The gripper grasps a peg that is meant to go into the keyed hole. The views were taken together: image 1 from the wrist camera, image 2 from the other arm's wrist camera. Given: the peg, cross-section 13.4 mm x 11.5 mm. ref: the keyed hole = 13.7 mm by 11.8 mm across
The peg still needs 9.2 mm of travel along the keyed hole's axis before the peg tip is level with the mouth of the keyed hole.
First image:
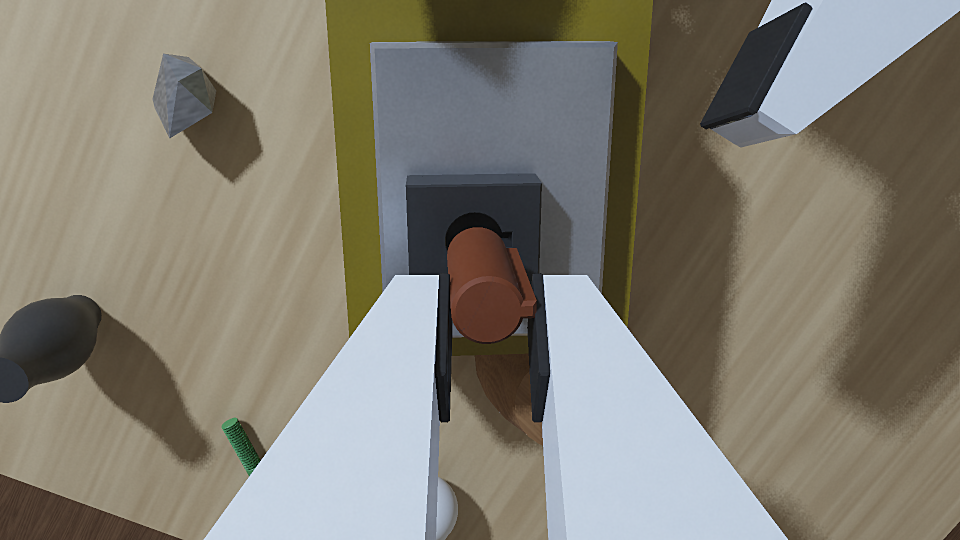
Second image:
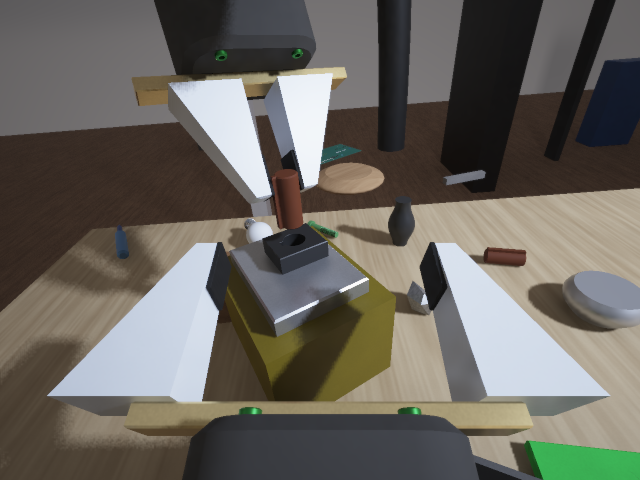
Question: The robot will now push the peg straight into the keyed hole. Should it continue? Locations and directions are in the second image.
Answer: Yes. It's lined up and straight, so guide it straight in.
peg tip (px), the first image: (476, 255)
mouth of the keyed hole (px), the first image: (474, 241)
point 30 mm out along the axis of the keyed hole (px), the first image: (485, 295)
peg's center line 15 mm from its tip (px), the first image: (482, 282)
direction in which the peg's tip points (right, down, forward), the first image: [-0.07, -0.34, 0.94]
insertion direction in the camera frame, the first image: [-0.07, -0.34, 0.94]
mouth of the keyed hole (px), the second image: (294, 239)
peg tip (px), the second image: (292, 224)
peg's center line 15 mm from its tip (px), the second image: (288, 198)
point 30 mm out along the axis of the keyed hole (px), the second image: (287, 187)
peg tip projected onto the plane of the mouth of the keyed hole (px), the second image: (294, 239)
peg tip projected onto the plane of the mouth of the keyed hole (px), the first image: (473, 240)
